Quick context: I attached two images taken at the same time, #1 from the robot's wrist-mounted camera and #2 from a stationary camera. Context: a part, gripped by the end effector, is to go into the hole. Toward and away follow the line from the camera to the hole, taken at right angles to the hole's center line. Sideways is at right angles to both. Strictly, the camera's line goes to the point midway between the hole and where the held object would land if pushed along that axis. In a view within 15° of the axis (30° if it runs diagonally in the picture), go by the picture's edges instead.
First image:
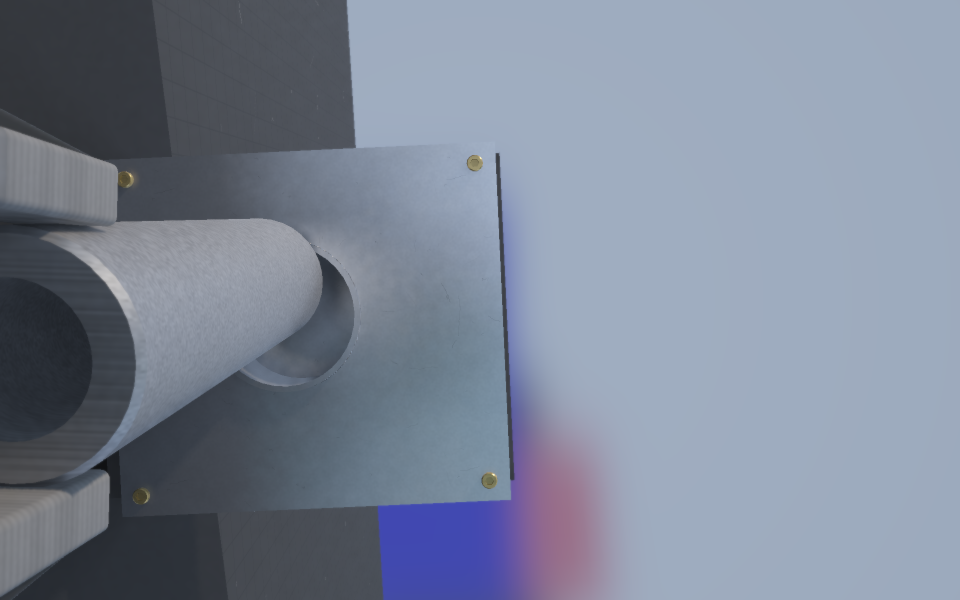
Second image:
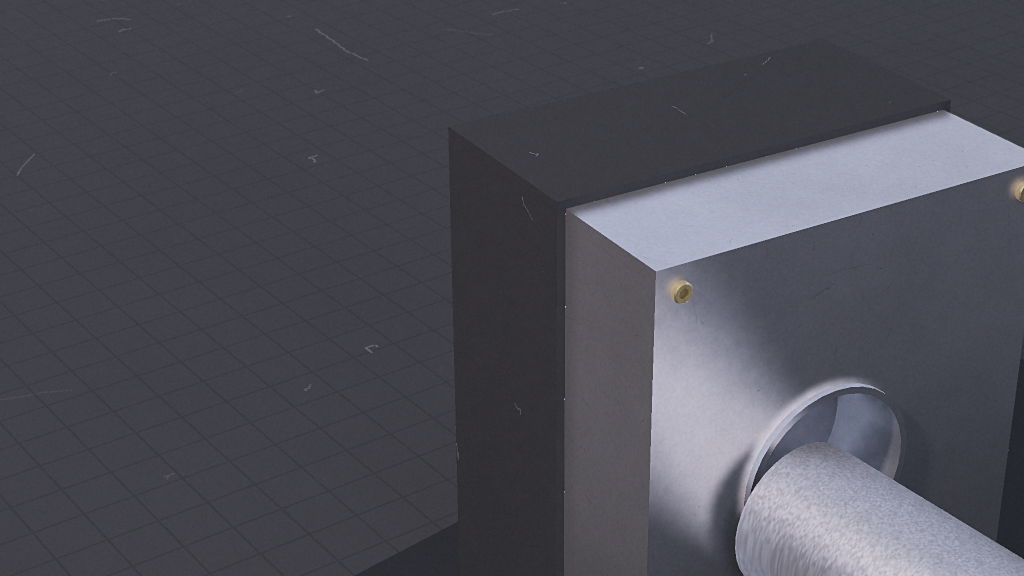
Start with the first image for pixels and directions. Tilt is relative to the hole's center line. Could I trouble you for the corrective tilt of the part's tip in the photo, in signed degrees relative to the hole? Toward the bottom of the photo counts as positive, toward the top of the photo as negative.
+5°
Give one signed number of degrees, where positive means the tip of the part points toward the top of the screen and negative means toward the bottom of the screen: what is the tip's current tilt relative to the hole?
5
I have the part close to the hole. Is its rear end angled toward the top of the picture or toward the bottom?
Bottom
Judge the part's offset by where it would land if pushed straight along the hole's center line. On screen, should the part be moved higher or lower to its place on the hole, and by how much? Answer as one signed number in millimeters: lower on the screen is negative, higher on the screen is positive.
-9 mm
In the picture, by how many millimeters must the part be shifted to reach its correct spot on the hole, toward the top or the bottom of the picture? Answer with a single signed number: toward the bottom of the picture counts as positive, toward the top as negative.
+9 mm
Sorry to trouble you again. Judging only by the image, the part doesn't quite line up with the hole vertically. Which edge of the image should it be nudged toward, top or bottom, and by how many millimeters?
Bottom, 9 mm
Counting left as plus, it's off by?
6 mm
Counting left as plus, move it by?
-6 mm
